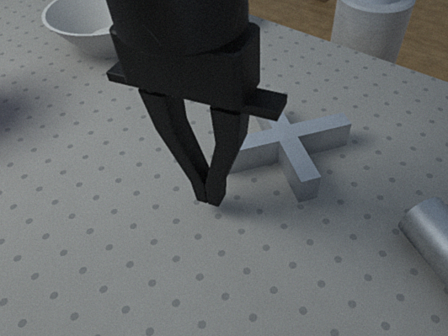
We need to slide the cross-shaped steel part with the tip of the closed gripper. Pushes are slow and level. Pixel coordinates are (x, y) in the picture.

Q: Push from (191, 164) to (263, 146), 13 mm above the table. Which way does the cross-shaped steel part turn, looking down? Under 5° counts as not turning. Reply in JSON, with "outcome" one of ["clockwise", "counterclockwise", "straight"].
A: {"outcome": "straight"}
